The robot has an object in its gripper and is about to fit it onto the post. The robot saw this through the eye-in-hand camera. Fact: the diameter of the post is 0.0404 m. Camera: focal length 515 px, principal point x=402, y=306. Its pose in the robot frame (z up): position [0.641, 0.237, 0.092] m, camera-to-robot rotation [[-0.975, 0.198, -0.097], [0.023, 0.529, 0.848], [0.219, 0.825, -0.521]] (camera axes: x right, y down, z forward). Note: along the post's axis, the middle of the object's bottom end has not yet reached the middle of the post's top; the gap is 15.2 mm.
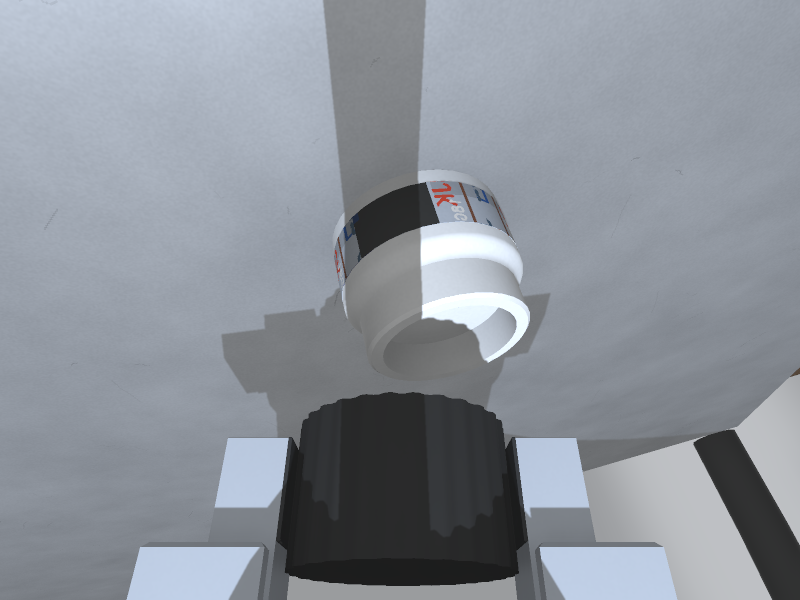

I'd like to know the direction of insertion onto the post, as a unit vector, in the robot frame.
[0.00, 0.00, -1.00]

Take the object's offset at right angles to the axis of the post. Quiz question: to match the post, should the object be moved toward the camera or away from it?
Toward it

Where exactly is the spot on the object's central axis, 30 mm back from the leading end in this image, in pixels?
x=401, y=572

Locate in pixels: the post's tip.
x=450, y=344

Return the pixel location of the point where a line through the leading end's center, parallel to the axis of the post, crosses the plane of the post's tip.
x=389, y=376

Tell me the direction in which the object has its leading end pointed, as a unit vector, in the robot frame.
[-0.22, 0.03, -0.97]

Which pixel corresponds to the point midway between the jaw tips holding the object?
x=402, y=449

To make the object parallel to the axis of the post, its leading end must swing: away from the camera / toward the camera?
toward

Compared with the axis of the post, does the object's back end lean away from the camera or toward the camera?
toward

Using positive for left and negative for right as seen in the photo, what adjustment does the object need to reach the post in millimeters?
-17 mm

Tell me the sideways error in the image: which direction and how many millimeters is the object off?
Left, 17 mm

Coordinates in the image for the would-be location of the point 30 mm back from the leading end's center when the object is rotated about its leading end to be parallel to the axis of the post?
x=433, y=569

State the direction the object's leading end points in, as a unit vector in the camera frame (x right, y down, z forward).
[0.00, -0.83, 0.55]

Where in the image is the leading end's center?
x=402, y=433

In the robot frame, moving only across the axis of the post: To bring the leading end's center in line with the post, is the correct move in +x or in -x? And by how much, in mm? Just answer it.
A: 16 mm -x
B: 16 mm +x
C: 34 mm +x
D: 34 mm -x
A
